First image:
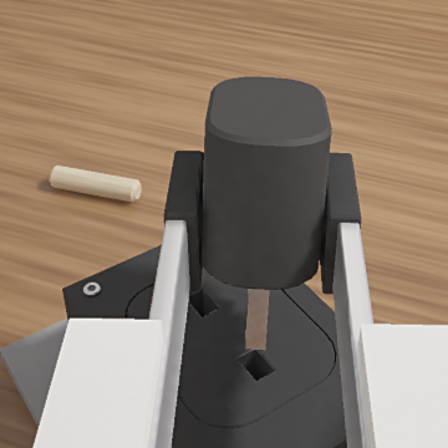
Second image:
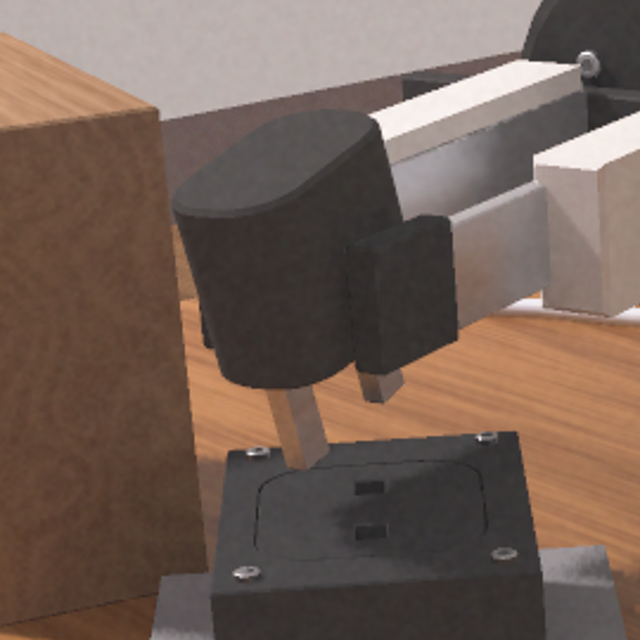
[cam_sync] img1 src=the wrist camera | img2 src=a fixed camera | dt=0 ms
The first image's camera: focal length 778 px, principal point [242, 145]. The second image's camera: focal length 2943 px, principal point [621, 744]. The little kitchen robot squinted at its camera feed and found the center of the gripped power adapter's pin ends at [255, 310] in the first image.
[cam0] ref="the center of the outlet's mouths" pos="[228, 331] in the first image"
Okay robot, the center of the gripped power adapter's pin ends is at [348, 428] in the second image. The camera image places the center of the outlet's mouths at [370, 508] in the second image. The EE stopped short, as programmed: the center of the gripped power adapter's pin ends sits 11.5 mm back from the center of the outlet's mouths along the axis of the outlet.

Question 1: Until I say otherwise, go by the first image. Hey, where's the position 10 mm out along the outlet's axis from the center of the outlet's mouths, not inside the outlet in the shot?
[227, 301]
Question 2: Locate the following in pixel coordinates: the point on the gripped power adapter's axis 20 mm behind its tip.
[260, 229]
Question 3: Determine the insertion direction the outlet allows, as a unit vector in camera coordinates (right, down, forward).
[-0.01, 0.81, 0.58]
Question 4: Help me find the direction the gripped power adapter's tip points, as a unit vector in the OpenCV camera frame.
[-0.04, 0.92, 0.38]
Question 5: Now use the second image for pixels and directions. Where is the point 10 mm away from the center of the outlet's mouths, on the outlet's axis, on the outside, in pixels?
[365, 448]
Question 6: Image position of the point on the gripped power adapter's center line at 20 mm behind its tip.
[318, 317]
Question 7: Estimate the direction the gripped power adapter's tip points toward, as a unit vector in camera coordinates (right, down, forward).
[0.19, 0.81, 0.55]
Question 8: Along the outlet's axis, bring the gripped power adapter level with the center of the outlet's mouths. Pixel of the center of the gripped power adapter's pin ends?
[353, 495]
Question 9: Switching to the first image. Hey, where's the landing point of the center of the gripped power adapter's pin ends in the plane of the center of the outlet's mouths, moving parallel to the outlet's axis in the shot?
[255, 345]
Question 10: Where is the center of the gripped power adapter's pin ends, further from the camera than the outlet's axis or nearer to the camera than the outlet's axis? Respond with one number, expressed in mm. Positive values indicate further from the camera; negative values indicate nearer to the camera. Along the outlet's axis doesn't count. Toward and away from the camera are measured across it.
-4.1
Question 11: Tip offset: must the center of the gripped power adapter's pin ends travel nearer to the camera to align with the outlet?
No
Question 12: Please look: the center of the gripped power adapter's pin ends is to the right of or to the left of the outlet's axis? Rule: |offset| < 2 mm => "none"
Right
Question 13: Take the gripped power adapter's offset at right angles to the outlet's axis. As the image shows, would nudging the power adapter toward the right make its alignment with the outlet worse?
Yes
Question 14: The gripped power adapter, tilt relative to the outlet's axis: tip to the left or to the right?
Left
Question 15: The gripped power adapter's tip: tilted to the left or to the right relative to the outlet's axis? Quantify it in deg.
2° left
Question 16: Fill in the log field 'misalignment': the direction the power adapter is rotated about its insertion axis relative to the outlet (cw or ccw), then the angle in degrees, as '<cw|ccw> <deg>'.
cw 36
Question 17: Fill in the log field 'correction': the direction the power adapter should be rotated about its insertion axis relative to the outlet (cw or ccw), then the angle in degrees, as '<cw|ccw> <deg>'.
ccw 36
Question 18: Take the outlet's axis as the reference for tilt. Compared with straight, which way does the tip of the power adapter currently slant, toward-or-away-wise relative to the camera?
Toward the camera
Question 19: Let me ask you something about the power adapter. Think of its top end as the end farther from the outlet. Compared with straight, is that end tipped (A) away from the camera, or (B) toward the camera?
A
